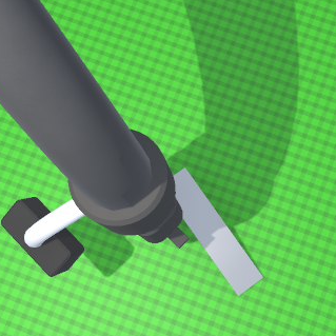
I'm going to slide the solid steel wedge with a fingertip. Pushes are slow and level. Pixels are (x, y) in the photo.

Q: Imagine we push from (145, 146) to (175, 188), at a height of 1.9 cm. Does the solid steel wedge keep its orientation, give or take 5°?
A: Yes.
